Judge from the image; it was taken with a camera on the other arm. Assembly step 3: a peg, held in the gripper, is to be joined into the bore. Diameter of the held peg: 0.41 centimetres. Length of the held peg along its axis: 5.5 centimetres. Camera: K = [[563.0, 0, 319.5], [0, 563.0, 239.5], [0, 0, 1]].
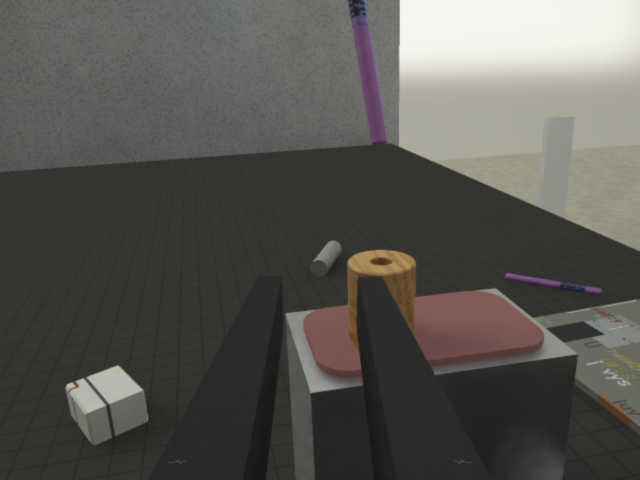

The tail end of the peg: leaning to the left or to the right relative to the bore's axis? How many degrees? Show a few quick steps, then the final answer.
Lower end at (379, 144)
30 mm back along its center line: (360, 28)
If it were straight, that would be at (379, 17)
The difference has a component of 19.7 px to the left
At about 4.11 px/mm, that's 19.7 / 4.11 = 4.8 mm
Its tail end leans asin(4.8 / 30) = 9° that way, so its lower end points to the right
So: left, 9°
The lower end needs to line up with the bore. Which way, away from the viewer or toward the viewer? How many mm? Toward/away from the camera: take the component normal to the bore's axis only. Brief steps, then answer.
Lower end at (379, 144), bore at (381, 261)
Gap along the axis ≈ 30.4 mm
Pushed straight in, it lands at (379, 257)
Its miss has a component of 3.4 px away from the viewer
Scale that way ≈ 1.32 px/mm
Offset = 3.4 / 1.32 = 2.6 mm
So: toward, 2.6 mm
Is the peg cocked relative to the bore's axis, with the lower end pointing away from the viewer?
no
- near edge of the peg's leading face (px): (379, 143)
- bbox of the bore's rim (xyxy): [370, 257, 392, 265]
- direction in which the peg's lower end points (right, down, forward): [0.16, 0.99, -0.03]
